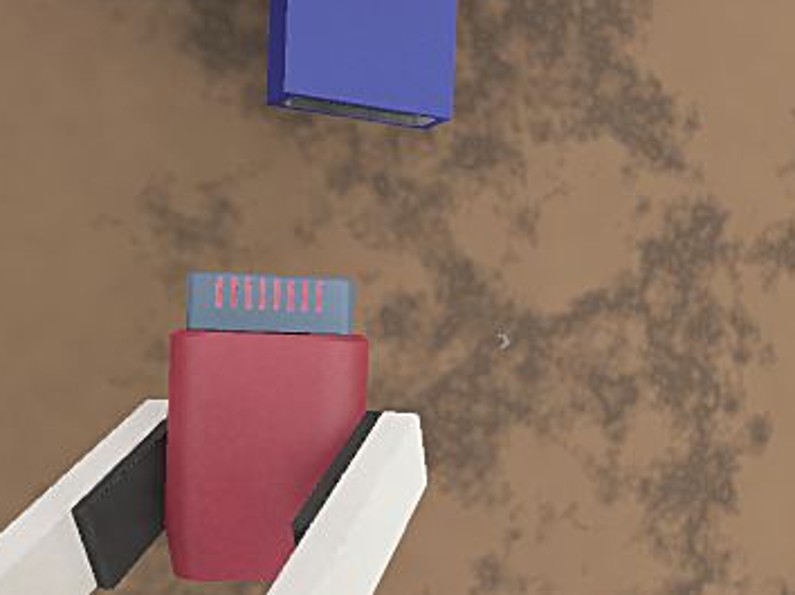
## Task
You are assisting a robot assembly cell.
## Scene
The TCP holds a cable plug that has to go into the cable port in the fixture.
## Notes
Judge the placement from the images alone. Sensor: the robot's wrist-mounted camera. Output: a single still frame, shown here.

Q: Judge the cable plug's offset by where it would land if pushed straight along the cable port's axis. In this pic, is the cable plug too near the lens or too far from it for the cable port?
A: Too near
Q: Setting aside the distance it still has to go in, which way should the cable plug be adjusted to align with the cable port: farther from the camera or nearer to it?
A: Farther
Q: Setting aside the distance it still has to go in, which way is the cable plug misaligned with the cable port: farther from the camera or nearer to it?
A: Nearer
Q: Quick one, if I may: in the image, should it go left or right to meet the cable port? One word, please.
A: right
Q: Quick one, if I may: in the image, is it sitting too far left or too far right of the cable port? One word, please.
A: left
